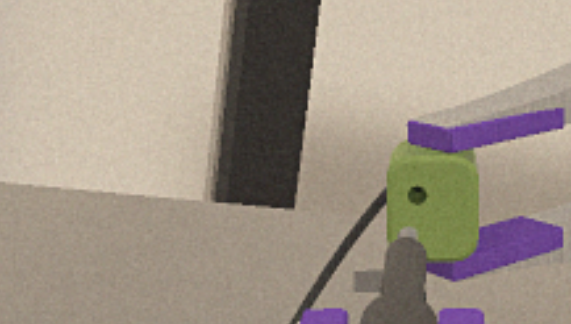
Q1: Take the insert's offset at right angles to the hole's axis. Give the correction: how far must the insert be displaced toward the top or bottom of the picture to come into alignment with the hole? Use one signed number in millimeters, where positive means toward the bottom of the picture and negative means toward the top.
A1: +5 mm

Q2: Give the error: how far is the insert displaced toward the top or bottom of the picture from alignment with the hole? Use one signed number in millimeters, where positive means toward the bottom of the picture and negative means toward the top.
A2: -5 mm

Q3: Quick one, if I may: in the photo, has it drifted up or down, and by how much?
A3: Up, 5 mm
